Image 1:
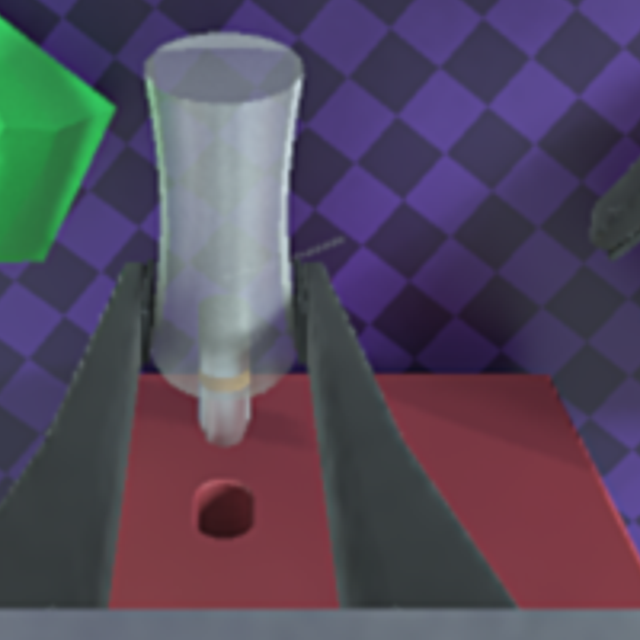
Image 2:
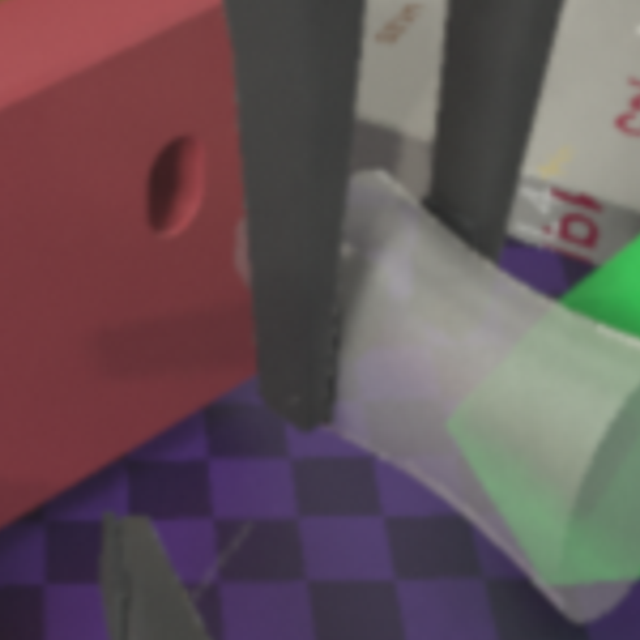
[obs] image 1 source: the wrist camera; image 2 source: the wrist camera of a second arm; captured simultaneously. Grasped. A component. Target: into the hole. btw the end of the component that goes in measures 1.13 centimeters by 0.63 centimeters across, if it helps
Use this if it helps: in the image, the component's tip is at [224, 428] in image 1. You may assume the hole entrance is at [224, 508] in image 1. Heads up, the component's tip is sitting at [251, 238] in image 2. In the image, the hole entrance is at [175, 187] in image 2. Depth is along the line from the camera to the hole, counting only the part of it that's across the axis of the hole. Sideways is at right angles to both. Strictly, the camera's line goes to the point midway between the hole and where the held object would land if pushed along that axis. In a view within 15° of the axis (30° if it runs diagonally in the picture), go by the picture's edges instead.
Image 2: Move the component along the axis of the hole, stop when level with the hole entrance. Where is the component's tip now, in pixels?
[175, 187]

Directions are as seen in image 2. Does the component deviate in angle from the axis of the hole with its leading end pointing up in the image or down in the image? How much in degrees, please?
0 deg

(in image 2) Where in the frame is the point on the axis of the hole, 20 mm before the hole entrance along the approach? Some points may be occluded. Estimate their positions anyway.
[308, 277]

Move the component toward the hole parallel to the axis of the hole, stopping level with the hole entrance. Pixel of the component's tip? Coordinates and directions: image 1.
[224, 508]

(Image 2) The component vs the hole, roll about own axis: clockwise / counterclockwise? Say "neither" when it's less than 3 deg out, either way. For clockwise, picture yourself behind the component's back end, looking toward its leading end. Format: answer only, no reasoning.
neither

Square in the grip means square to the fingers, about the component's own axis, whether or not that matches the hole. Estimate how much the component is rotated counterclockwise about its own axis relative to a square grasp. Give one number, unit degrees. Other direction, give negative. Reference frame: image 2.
0

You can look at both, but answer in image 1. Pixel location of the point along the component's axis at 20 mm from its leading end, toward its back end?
[224, 284]

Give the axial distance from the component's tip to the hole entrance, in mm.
11.8

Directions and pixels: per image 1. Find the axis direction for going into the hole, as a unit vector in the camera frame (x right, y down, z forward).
[0.00, 0.96, 0.29]

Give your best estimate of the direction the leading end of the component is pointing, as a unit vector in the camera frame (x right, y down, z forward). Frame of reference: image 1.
[0.00, 0.96, 0.29]

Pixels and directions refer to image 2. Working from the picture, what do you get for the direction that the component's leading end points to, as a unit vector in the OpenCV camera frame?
[-0.60, -0.47, 0.65]

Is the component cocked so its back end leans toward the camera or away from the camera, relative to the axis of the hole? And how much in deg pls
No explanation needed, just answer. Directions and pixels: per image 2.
0 deg

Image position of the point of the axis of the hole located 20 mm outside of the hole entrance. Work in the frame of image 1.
[224, 370]

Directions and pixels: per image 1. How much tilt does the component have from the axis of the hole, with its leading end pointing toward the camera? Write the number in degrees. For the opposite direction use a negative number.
0

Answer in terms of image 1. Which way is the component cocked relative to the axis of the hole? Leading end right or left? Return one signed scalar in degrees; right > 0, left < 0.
0
